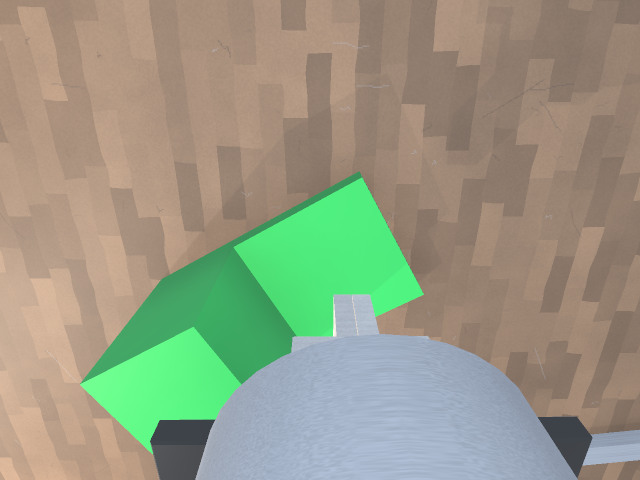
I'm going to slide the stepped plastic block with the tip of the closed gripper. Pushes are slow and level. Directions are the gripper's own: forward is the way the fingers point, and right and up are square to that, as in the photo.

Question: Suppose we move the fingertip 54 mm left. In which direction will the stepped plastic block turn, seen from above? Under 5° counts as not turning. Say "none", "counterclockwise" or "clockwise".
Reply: counterclockwise

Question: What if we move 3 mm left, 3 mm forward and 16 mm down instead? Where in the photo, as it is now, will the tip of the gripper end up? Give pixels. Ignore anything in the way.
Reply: [339, 354]

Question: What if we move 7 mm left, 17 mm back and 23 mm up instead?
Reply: [332, 279]

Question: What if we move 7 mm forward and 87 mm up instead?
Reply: [357, 8]

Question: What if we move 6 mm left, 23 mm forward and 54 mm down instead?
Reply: [329, 394]

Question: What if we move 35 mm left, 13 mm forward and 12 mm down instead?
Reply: [251, 326]
